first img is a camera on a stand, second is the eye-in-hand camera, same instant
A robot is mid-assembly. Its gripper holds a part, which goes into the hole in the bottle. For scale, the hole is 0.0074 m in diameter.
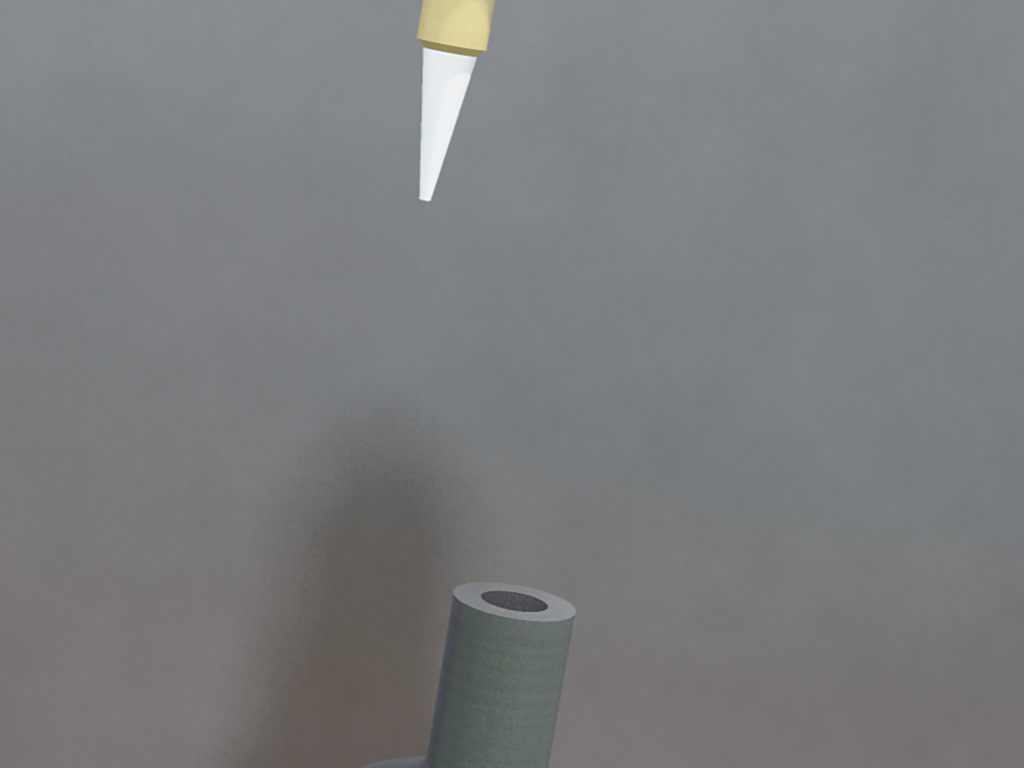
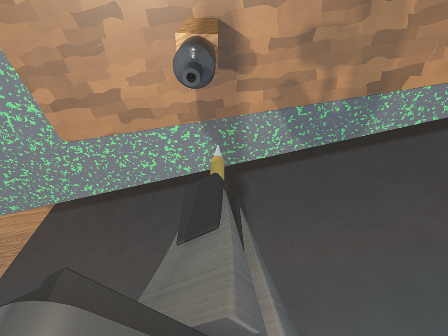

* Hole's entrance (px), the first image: (514, 601)
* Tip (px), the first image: (424, 199)
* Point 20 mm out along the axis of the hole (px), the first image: (545, 422)
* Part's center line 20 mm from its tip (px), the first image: (453, 35)
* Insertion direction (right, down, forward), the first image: [-0.16, 0.97, 0.17]
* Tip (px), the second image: (218, 145)
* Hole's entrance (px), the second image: (191, 77)
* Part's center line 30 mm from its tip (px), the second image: (217, 171)
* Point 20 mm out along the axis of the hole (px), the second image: (188, 86)
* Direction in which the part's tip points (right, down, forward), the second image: [0.00, -0.59, 0.80]
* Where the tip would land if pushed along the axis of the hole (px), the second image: (218, 121)
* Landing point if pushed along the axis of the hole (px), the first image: (377, 498)

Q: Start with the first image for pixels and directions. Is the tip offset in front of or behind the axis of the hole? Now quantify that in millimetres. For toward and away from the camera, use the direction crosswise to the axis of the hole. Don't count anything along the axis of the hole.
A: Behind, 37 mm

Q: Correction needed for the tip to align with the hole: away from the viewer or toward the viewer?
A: Toward

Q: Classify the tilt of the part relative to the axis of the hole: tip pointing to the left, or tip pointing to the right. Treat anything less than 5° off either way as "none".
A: none

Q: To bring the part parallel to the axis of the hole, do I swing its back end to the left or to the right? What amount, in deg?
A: Left, 1°

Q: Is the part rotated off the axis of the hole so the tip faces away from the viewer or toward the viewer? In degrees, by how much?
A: Away, 1°

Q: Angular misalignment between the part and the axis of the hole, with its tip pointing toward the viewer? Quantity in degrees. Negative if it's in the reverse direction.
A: -1

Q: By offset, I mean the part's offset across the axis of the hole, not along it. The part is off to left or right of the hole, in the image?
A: Left
